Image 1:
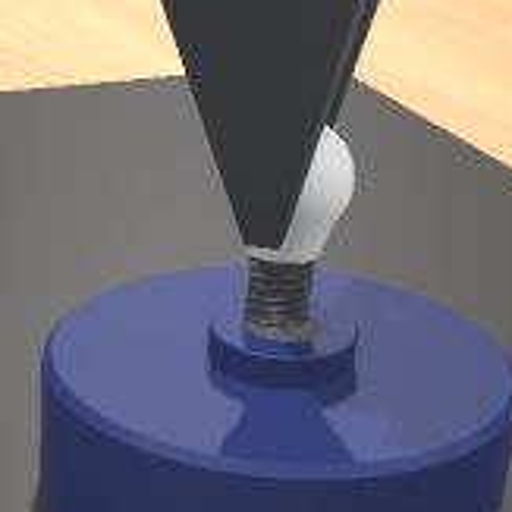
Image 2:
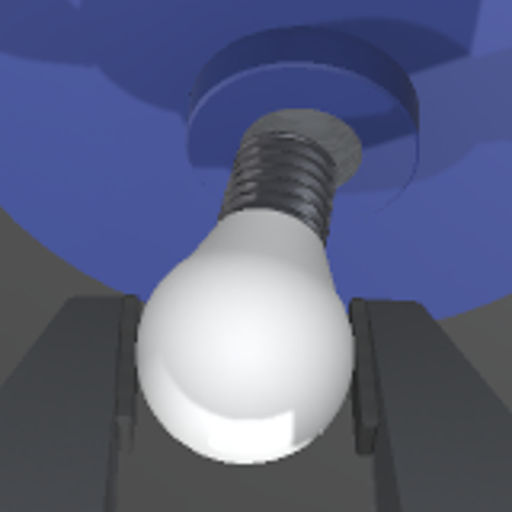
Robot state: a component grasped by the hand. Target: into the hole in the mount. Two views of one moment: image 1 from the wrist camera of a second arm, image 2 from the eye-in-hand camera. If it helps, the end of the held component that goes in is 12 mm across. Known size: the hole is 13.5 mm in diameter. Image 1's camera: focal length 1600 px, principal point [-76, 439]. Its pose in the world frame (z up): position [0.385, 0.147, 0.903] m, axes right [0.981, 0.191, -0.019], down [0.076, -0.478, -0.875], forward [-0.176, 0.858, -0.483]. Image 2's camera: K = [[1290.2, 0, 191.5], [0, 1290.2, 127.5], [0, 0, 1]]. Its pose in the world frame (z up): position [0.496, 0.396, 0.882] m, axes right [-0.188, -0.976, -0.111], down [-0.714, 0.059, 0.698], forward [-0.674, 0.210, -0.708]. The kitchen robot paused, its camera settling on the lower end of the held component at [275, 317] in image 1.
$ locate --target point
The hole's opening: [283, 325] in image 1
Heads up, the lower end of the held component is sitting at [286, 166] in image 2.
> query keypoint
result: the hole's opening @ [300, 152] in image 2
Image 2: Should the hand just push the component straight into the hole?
No. Swing the component's back end 6 deg to the right, pivoting on its leading end. Shift the component 1 mm to the right and 2 mm toward the viewer. Then slide it straight in.
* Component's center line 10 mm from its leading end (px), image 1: [281, 263]
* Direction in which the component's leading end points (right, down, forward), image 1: [-0.02, 0.92, 0.40]
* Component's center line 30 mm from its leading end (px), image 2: [235, 390]
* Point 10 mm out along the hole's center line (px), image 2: [296, 220]
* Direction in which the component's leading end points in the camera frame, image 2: [0.21, -0.69, 0.69]
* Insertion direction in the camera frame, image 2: [0.11, -0.70, 0.71]
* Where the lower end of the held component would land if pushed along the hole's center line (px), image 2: [286, 162]
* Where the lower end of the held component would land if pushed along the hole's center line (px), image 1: [275, 321]
